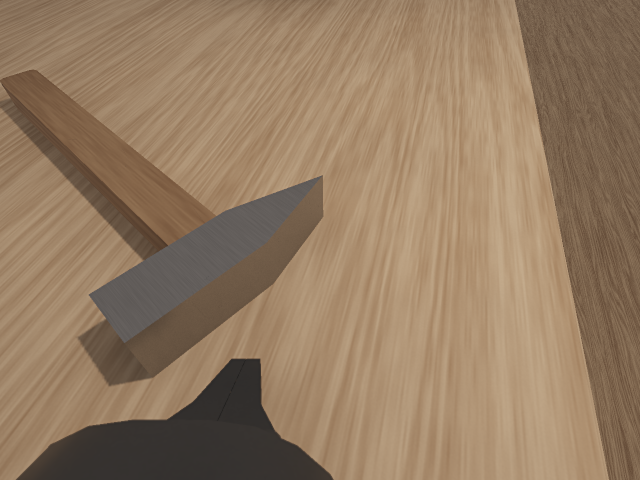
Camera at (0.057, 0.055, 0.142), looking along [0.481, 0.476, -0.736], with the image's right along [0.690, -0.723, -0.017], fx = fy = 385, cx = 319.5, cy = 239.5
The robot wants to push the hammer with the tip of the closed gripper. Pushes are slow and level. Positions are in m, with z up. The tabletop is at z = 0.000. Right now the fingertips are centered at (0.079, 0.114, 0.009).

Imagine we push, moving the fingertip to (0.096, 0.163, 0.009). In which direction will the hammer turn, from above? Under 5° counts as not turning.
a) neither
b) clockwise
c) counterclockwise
a

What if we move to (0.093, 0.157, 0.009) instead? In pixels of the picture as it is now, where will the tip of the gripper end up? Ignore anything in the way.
(209, 284)
